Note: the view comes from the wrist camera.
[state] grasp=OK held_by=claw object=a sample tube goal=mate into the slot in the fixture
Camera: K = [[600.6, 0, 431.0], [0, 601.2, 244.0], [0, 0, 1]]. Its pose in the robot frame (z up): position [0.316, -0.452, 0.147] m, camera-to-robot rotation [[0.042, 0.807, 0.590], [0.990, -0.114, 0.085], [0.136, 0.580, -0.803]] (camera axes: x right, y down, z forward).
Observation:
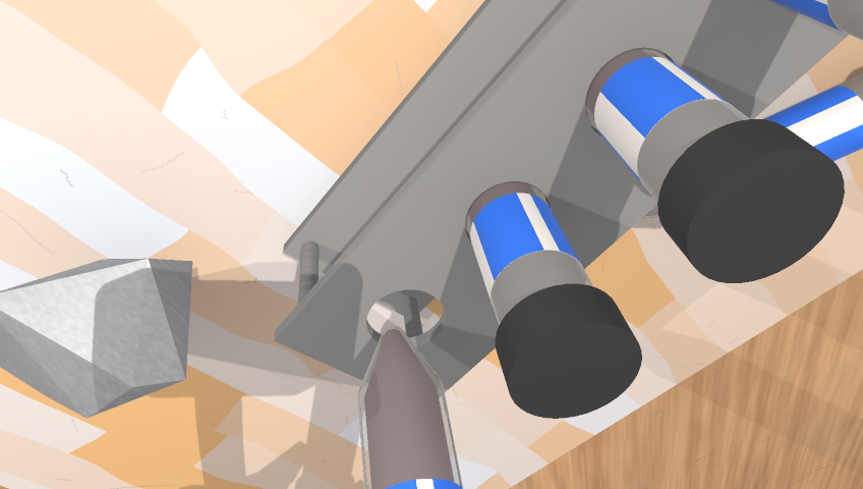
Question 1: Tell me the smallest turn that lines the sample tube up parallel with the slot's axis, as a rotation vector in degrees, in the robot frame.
[1, -8, 0]

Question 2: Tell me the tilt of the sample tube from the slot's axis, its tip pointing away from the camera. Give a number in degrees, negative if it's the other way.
-8

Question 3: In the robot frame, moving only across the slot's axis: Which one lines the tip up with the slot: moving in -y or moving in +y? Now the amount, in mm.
4 mm +y

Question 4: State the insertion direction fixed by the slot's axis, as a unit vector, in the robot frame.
[0.00, 0.00, -1.00]

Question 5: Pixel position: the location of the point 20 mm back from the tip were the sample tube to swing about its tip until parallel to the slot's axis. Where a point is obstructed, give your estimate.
(400, 399)

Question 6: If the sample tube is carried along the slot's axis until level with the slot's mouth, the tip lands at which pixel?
(390, 316)

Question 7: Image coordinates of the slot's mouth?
(406, 320)

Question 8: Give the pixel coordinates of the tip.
(392, 331)

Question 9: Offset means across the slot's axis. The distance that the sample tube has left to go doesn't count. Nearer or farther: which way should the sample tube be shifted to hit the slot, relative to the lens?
Farther

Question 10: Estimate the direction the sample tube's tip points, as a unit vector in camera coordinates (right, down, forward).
[-0.15, -0.69, 0.71]

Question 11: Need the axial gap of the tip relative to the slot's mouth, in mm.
5
